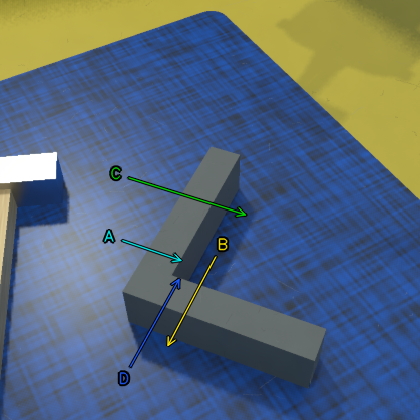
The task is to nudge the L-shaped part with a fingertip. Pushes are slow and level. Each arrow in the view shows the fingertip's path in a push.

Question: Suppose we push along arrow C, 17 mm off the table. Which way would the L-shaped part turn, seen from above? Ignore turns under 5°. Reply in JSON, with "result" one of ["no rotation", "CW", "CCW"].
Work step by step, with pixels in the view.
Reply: The push goes from (129, 178) to (244, 214).
In the view, it goes mostly right.
The center of mass is at (207, 272).
The push's line passes above the center of mass.
Pushing right, above the center of mass, turns it clockwise.
Answer: {"result": "CW"}
